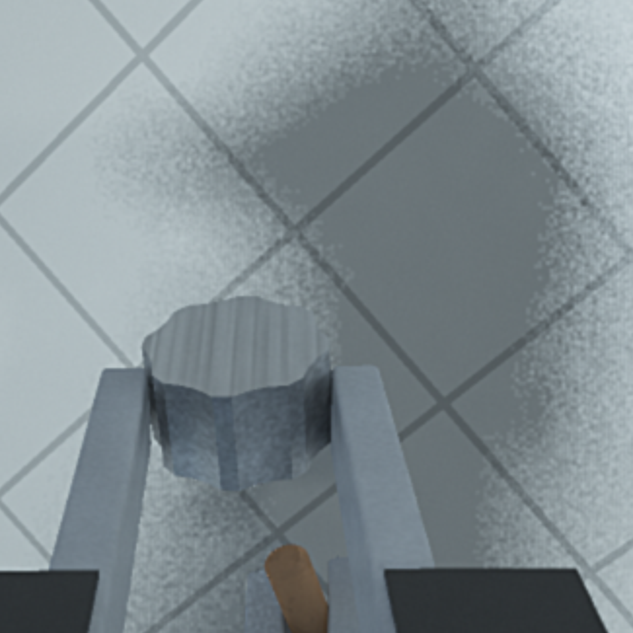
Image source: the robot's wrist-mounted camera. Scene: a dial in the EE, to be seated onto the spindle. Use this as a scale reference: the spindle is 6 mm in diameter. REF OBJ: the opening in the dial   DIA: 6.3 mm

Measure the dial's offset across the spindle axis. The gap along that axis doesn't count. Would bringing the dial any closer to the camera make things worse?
No
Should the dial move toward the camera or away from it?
toward
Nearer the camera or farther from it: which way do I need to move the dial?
Nearer the camera.
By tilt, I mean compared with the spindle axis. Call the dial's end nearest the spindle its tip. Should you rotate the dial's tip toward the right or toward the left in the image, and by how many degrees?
Toward the right, 14°
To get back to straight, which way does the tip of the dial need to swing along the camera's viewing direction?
Away from the camera
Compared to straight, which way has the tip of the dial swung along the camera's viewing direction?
Toward the camera
